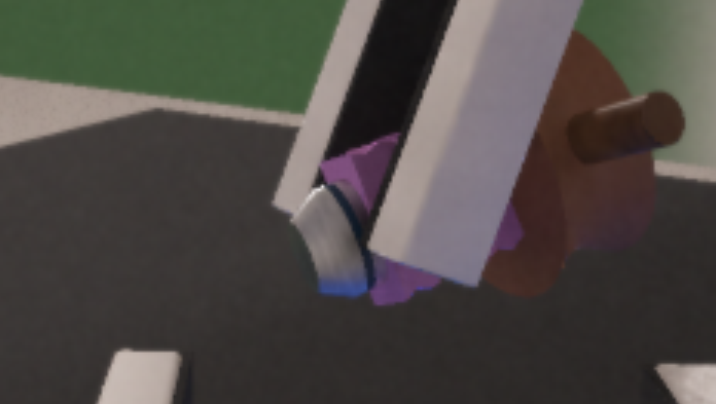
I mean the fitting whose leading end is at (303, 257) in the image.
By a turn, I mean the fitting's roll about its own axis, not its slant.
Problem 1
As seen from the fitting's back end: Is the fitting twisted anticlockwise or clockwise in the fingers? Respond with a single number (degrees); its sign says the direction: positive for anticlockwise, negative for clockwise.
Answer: -22.1
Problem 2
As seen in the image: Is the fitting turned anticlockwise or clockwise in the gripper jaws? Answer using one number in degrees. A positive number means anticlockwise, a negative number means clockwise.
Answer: 22.1
